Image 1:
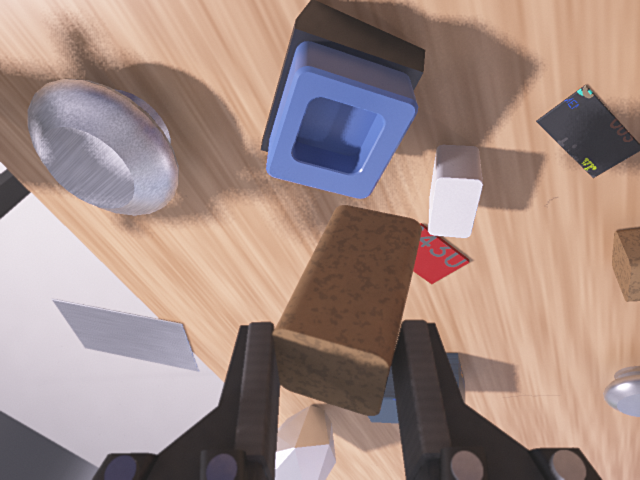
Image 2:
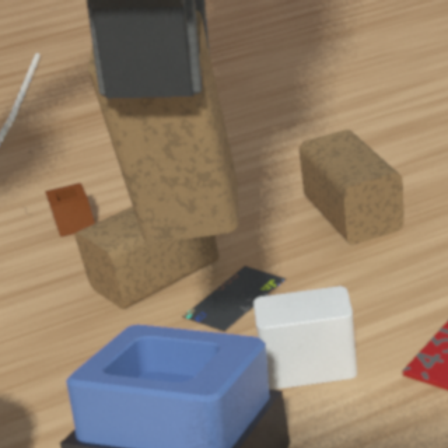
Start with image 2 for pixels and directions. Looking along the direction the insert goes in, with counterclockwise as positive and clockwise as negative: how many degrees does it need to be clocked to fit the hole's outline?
-19°
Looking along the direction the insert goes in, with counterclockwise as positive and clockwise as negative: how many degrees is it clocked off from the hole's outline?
19°
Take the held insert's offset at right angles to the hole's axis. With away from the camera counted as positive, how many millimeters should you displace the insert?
-7 mm
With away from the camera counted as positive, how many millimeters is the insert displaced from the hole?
7 mm
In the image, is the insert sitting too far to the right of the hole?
Yes
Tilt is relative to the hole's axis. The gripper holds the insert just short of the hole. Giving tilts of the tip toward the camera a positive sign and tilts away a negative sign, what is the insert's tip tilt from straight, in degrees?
-18°
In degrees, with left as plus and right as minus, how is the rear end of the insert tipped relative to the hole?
+9°
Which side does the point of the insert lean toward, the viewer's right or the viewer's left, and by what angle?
The viewer's right, 9°
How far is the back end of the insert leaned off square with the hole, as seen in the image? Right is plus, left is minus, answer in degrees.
-9°
